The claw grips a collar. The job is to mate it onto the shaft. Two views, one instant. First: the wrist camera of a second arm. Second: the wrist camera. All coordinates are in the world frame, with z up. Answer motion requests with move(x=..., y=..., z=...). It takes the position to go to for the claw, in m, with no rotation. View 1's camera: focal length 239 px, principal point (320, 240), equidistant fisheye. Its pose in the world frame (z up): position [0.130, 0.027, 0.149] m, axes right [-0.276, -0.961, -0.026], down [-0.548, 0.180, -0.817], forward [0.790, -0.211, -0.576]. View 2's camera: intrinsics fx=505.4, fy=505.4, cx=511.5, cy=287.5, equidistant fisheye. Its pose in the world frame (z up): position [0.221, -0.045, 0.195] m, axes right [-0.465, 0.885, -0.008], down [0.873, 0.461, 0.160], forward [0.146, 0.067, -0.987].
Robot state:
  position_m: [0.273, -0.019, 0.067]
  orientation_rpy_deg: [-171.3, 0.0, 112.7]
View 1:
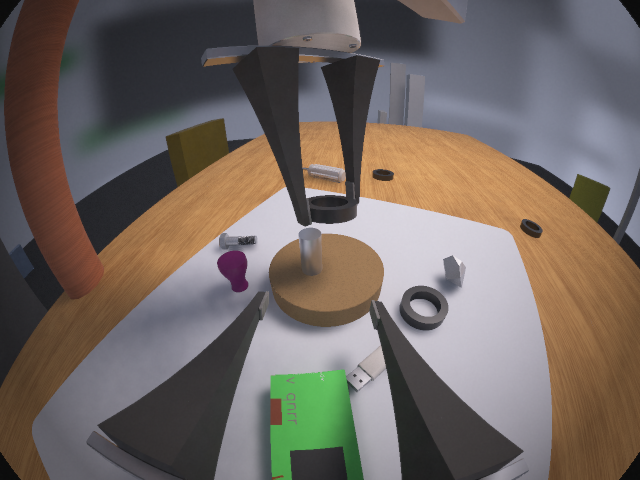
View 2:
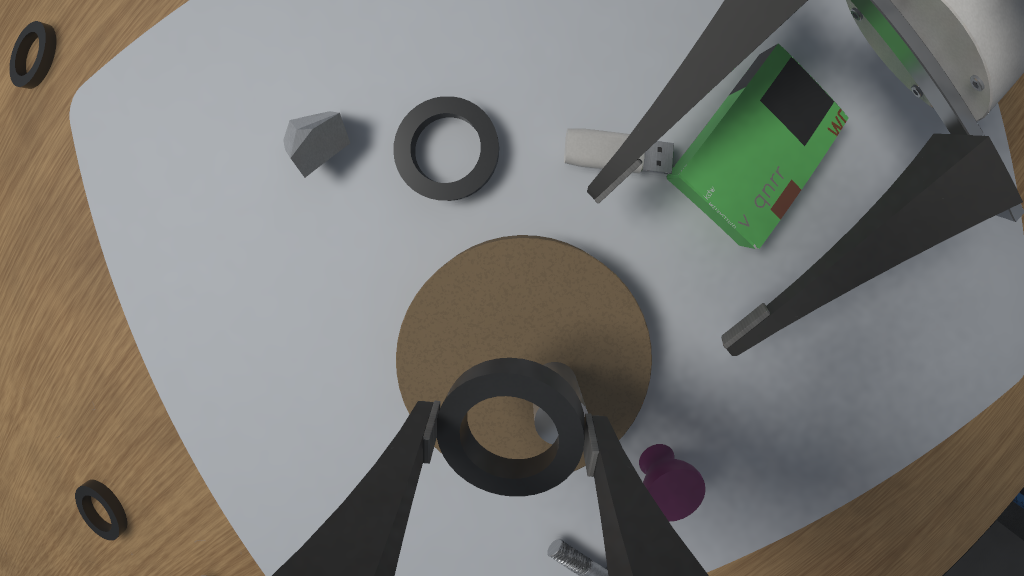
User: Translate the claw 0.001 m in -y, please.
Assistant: move(x=0.273, y=-0.020, z=0.067)
